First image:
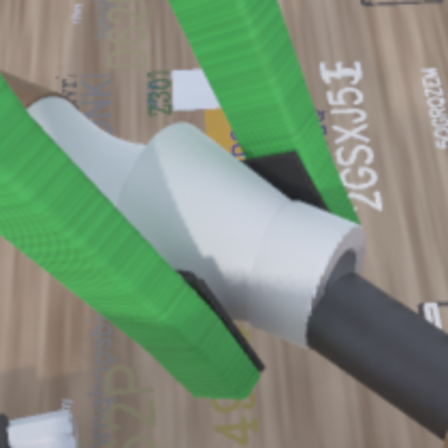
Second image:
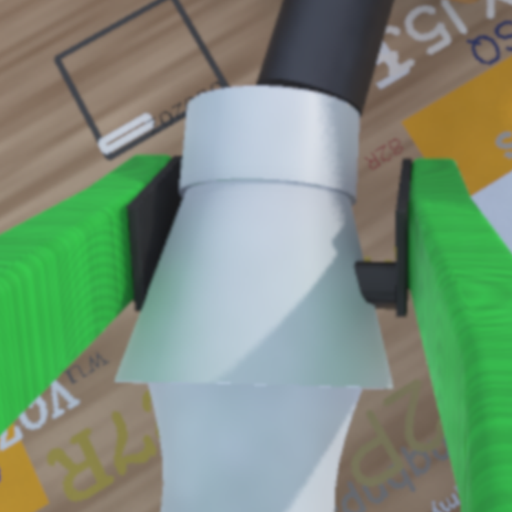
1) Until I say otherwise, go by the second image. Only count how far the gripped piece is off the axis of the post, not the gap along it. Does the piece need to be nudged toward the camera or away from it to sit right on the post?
Toward it
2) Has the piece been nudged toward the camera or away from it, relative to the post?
Away from it
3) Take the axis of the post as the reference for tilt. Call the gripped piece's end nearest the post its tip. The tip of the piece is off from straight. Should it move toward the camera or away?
toward
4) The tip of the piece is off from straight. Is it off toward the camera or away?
away
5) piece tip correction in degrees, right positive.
12.9
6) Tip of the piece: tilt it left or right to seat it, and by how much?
Right by 12.9°
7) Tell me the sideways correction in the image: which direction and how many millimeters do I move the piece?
Right, 5 mm
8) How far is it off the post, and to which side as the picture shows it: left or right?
5 mm to the left
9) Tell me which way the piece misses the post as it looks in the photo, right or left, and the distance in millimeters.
Left, 5 millimeters
